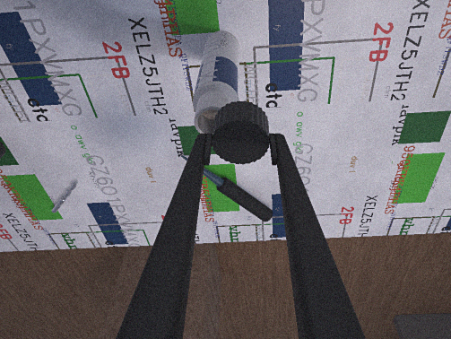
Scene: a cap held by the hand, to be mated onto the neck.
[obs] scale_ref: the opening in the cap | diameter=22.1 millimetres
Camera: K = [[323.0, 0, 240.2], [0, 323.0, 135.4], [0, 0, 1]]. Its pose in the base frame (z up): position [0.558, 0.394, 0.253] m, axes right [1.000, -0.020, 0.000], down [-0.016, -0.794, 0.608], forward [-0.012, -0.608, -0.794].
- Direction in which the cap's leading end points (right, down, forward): [0.02, -0.64, 0.77]
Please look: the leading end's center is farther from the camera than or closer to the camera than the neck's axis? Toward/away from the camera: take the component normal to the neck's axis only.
Closer
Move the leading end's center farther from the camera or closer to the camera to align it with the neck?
Farther
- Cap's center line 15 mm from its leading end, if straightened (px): (241, 141)
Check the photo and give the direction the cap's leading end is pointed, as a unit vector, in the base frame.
[0.03, 0.04, -1.00]
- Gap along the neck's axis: 9.7 mm
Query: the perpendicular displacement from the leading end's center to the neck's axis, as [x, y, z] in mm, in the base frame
[-15.4, -6.4, 0.0]
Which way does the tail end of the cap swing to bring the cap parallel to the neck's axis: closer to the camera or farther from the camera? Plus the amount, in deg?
Closer, 2.4°
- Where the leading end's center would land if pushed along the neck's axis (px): (241, 113)
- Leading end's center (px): (241, 123)
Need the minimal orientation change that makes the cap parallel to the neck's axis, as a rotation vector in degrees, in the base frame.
[-2, 1, 0]
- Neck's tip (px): (213, 123)
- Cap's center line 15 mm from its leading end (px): (240, 142)
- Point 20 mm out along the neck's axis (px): (210, 146)
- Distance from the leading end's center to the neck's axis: 16.7 mm
